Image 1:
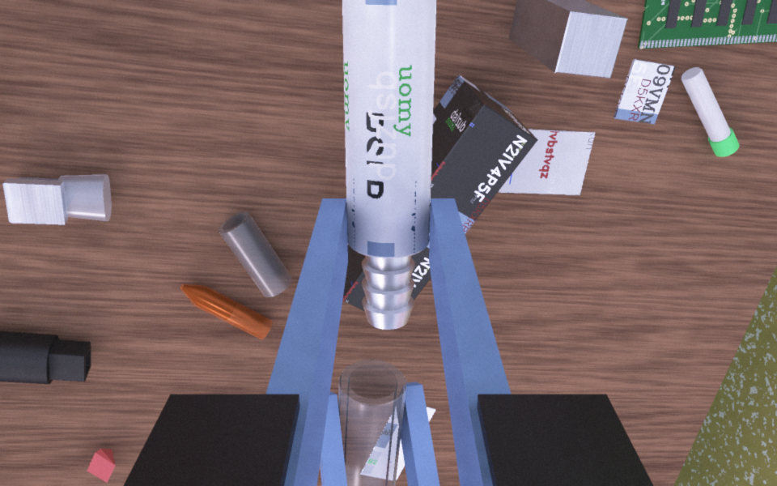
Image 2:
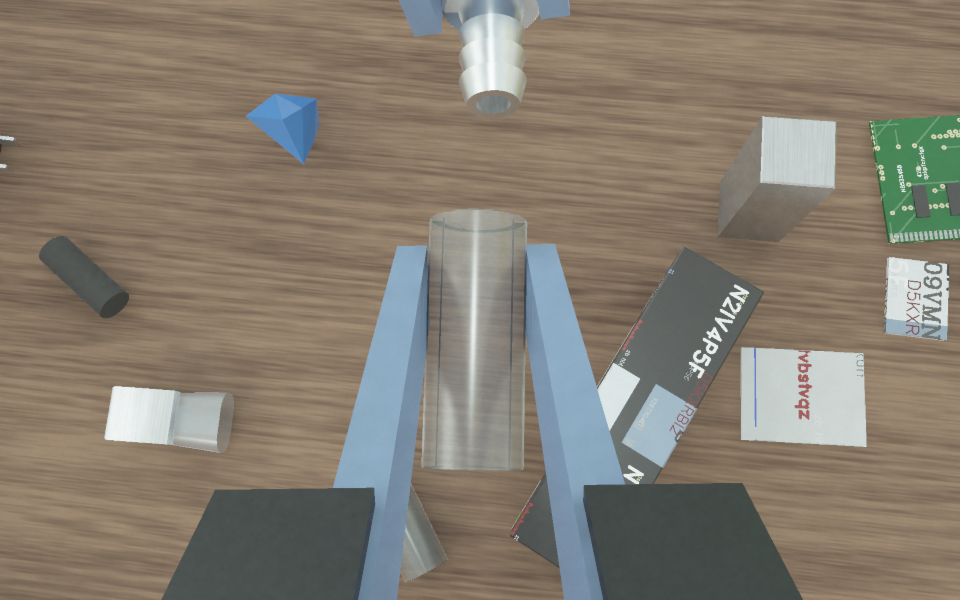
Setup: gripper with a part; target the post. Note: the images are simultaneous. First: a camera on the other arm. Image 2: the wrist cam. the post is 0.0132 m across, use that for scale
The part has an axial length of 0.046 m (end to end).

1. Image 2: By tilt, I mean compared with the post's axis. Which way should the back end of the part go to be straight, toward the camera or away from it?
Toward the camera, by 8°.
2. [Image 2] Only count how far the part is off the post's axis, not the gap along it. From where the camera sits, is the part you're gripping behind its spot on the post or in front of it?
Behind
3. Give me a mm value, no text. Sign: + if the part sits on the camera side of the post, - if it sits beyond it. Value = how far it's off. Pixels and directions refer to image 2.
-5.2
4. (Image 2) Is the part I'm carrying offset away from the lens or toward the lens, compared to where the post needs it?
It's offset away from the lens.
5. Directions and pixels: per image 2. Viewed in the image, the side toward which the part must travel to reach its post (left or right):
Right
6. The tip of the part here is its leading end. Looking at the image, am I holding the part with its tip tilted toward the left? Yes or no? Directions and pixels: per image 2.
No
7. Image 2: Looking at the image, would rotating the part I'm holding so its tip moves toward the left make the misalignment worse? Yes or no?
No
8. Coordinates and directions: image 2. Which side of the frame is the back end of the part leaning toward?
Left
